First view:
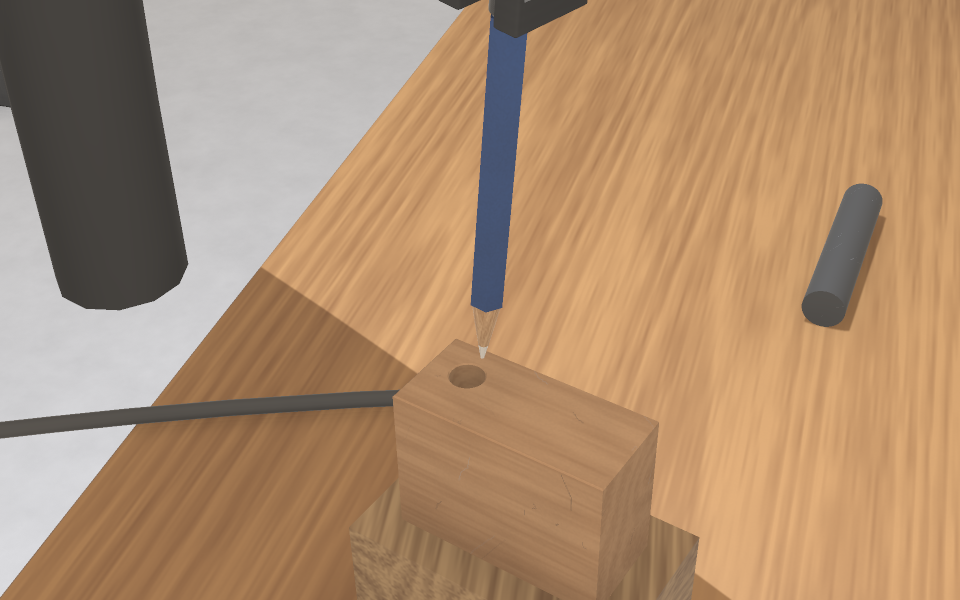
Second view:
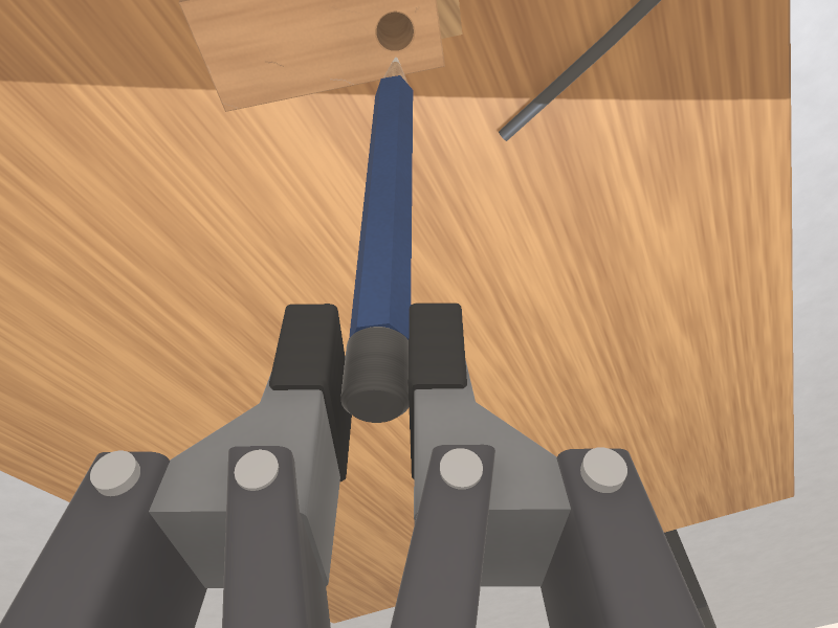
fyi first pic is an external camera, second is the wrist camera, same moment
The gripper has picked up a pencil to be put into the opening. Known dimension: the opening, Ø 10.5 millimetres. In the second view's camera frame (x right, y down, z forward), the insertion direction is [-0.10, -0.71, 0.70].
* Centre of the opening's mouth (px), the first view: [467, 375]
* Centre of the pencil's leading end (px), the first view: [482, 357]
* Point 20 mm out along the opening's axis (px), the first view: [465, 319]
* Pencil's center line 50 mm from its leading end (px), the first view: [493, 216]
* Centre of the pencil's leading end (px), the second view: [396, 58]
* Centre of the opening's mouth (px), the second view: [395, 32]
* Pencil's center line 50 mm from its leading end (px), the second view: [390, 151]
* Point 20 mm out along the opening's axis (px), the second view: [400, 62]
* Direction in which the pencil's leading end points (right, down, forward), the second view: [0.00, -0.72, 0.70]
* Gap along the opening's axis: 3.0 mm
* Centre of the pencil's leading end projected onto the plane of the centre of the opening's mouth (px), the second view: [395, 54]
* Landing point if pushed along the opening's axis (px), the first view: [482, 365]
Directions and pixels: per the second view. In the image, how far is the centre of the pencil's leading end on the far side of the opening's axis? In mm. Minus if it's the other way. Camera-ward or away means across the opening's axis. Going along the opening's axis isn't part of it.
6.0
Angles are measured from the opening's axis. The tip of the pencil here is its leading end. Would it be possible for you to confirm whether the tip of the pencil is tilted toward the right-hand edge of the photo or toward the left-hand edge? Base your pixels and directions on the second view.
It is tilted toward the right-hand edge.
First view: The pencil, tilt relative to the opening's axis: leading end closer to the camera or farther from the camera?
Farther
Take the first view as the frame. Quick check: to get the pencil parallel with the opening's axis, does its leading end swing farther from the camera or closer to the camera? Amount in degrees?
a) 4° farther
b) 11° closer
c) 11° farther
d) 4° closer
d
